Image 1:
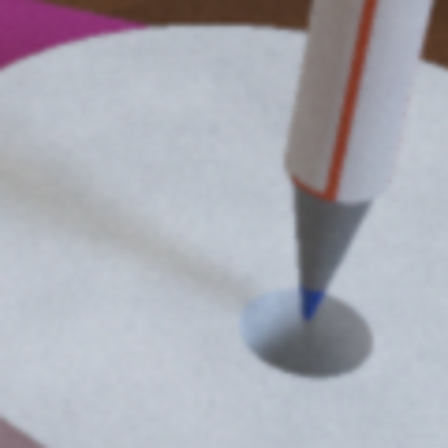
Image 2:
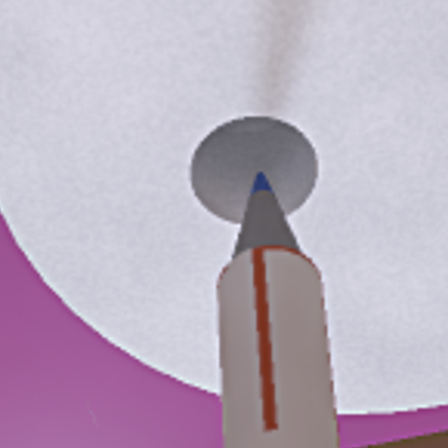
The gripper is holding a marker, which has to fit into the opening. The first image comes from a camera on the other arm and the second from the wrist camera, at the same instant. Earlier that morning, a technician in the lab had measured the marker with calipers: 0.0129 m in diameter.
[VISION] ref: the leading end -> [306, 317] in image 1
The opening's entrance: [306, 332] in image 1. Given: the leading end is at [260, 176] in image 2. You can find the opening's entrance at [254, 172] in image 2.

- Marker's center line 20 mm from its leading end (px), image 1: [333, 186]
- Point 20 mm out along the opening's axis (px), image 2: [261, 270]
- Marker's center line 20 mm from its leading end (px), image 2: [268, 275]
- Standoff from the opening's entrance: 2 mm
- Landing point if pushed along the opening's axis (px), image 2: [260, 169]
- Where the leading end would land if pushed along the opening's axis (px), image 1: [304, 327]
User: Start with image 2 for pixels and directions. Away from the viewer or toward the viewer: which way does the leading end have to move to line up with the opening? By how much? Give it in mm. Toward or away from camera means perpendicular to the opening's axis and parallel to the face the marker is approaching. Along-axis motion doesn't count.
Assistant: 0 mm
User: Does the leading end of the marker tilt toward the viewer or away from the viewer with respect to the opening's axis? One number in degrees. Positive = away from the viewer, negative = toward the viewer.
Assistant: 0
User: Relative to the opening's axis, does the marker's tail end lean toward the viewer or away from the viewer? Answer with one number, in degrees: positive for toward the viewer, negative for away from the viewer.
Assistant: 0
